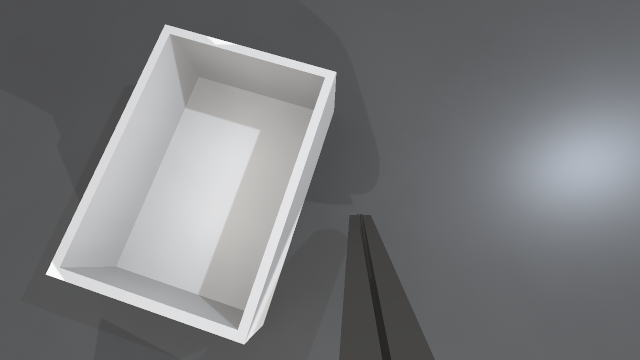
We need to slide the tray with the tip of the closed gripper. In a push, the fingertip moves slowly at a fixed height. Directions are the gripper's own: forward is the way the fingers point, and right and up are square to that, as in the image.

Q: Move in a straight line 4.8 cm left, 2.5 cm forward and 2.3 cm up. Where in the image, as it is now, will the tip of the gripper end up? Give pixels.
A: (260, 156)

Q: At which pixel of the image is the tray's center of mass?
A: (218, 180)

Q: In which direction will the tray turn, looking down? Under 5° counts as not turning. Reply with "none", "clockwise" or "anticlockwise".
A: anticlockwise

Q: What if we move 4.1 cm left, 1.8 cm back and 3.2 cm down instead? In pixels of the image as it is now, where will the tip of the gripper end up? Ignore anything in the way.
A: (275, 297)

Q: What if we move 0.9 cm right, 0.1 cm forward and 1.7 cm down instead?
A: (375, 246)
